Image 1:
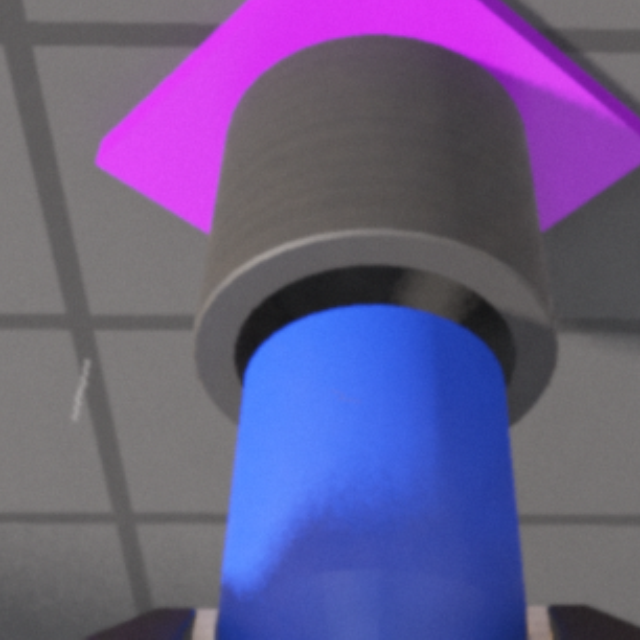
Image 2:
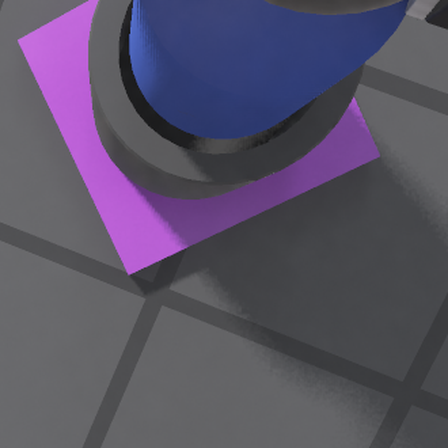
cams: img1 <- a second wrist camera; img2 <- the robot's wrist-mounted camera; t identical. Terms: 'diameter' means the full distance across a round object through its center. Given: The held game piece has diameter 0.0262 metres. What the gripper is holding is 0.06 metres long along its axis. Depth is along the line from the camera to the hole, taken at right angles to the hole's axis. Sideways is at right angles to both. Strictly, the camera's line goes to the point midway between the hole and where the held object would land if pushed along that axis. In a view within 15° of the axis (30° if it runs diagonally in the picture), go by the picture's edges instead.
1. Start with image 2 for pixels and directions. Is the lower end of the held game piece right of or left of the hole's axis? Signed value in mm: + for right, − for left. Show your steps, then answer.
Leading end at (228, 39), hole at (224, 46)
Gap along the axis ≈ 3.3 mm
Pushed straight in, it lands at (223, 46)
Its miss has a component of 0.3 px left
Scale that way ≈ 7.21 px/mm
Offset = 0.3 / 7.21 = 0.0 mm
Answer: 0.0
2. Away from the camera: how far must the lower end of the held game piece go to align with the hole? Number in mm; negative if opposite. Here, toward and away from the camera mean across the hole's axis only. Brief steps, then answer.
Image 2: leading end at (228, 39), hole at (224, 46)
Image 1: leading end at (374, 388), hole at (375, 362)
Let g be the gap along the axis, d the offset away from image 2's camera, and s the offset to the right in image 2
s ≈ 0.0 mm
In image 2 it looks 0.9 mm out along the axis: 0.3 g + 0.95 d = 0.9
In image 1 it looks 2.6 mm out along the axis: 0.78 g - 0.62 d + 0.1 s = 2.6
Solving: g = 3.3 mm, d = -0.1 mm
Answer: 0.1
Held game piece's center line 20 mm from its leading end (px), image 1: (373, 575)
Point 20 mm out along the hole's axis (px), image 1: (374, 540)
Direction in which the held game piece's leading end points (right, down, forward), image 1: [-0.01, -0.63, 0.78]
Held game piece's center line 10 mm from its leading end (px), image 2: (243, 14)
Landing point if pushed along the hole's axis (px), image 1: (374, 363)
